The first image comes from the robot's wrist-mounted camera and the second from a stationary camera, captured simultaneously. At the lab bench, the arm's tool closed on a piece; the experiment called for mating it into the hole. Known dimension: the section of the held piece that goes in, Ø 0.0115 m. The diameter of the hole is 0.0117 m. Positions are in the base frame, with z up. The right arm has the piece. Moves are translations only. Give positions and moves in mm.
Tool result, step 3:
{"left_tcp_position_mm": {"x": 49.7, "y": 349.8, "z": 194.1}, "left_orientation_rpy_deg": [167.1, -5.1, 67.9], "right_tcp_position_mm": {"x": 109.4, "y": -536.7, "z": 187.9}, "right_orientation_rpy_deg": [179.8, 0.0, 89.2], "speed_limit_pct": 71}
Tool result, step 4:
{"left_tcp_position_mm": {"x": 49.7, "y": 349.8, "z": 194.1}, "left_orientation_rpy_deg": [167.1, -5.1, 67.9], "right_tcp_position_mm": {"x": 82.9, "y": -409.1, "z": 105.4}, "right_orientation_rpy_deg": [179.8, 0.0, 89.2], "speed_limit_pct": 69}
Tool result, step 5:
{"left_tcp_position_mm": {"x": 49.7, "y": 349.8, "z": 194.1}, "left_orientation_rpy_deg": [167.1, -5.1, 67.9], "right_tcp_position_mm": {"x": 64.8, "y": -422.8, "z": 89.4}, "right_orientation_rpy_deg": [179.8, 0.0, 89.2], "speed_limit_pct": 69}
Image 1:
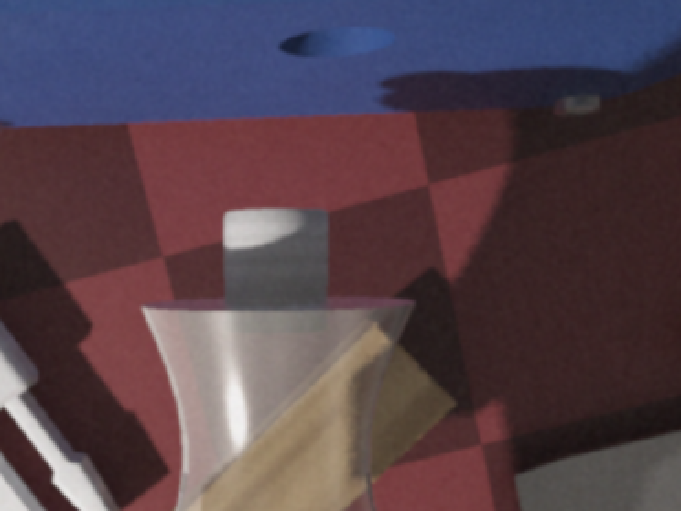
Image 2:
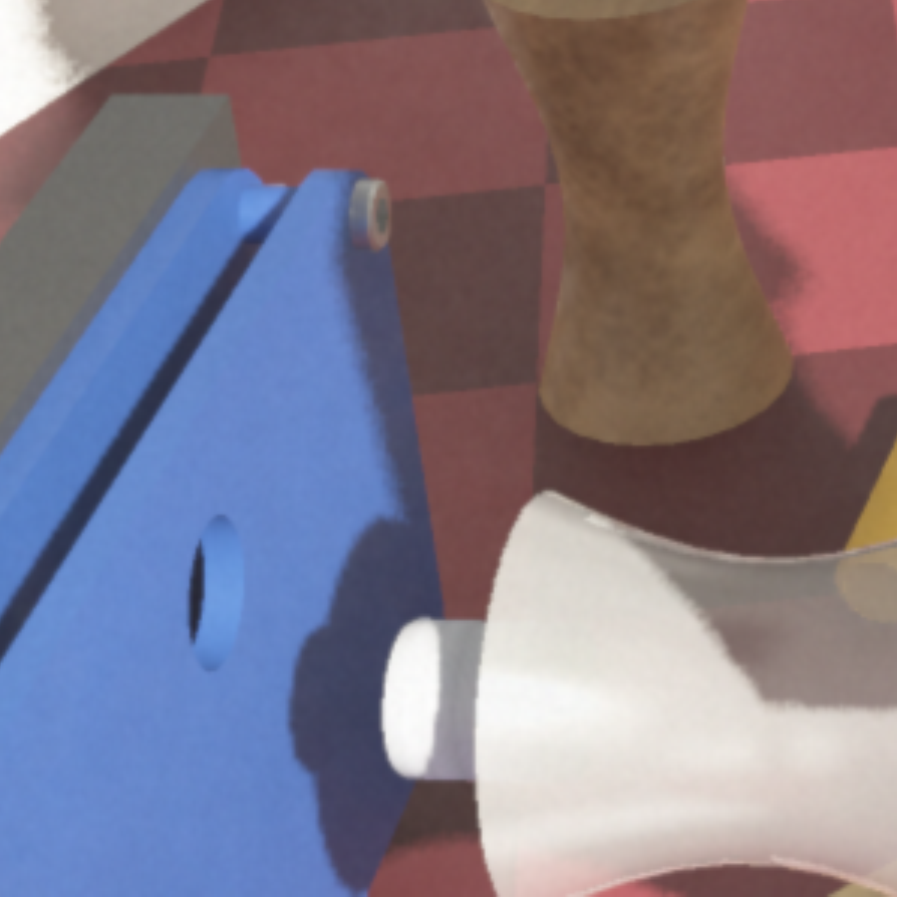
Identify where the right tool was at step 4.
{"x": 82.9, "y": -409.1, "z": 105.4}
